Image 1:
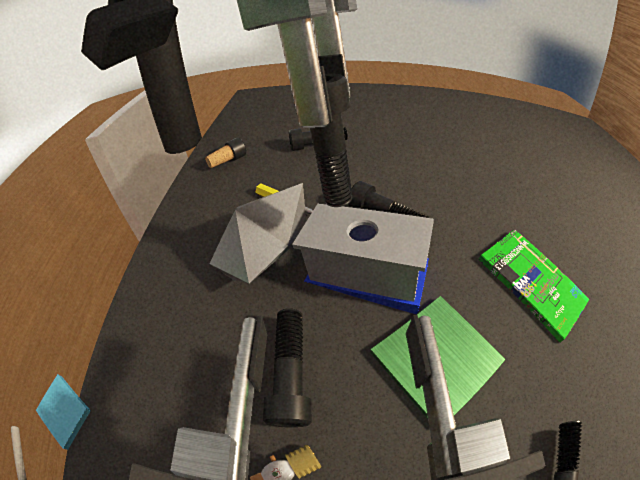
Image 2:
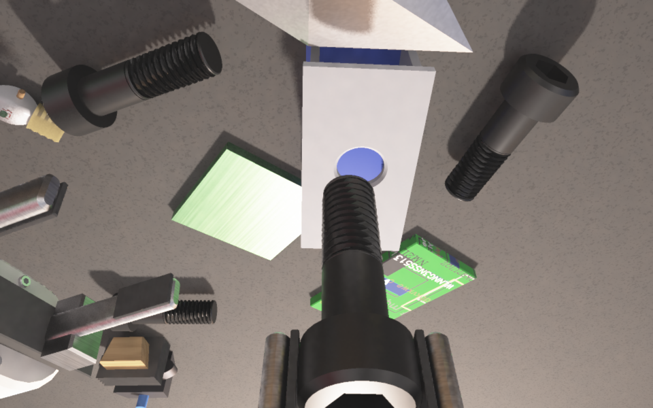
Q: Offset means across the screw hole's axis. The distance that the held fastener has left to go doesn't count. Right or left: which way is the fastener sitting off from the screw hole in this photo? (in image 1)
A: left
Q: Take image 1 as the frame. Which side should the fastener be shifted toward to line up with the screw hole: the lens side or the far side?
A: the far side
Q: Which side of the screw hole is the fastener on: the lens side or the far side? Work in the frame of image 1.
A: the lens side
